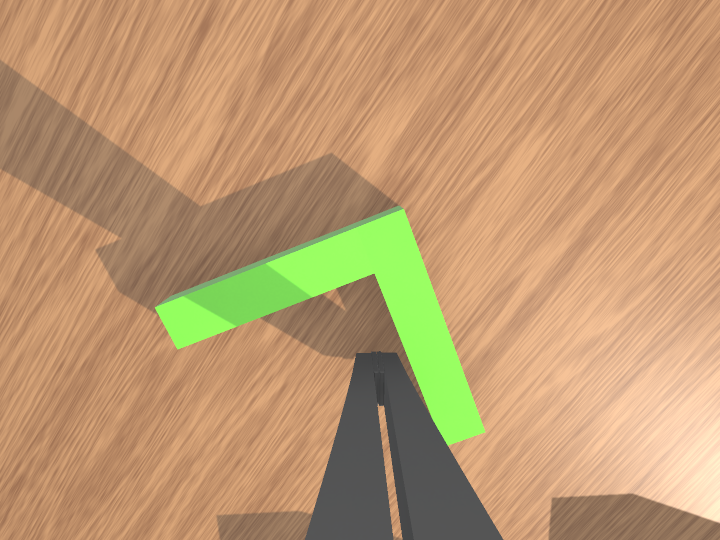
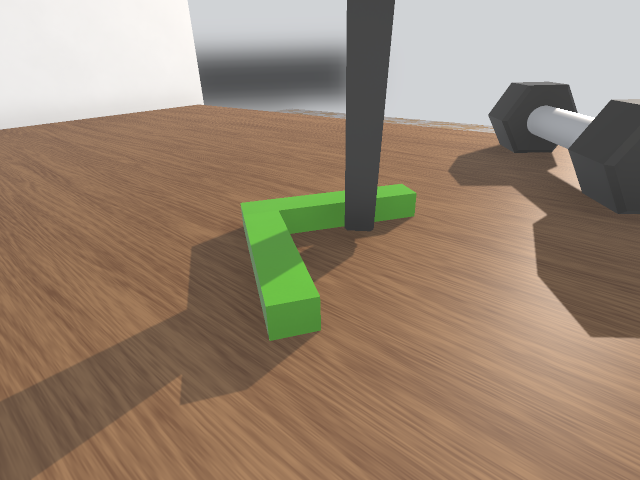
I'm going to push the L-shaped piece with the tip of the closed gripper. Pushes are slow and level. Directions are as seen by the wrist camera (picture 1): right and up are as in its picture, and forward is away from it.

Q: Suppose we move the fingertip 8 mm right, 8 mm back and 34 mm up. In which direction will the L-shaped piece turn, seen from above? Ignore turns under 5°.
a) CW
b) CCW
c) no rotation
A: b

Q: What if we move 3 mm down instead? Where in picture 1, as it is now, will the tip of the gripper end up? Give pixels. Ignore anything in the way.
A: (375, 375)

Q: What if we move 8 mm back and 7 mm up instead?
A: (376, 354)

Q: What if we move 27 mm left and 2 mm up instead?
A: (306, 362)
